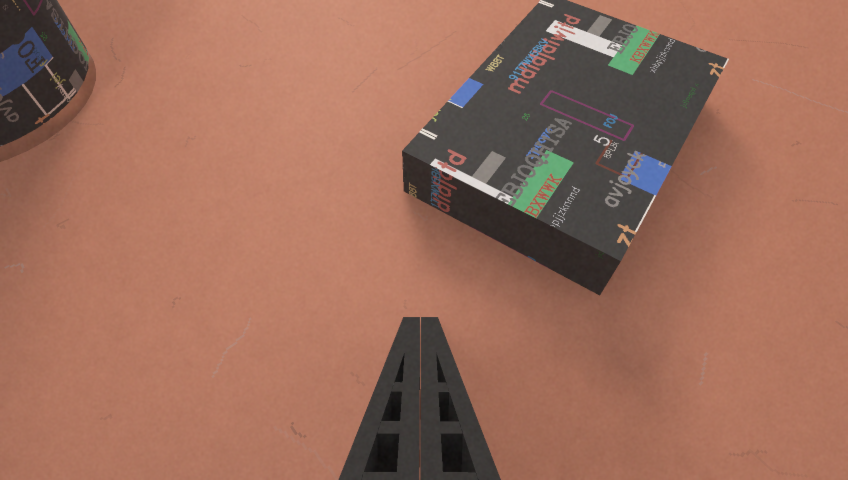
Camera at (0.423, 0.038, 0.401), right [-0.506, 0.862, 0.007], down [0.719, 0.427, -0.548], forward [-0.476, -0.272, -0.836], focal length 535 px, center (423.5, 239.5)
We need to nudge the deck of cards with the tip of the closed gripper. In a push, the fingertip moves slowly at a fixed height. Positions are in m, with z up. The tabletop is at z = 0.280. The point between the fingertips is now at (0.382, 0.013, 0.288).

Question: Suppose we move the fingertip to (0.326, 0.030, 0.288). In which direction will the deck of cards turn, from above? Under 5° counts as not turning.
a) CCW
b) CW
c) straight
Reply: a
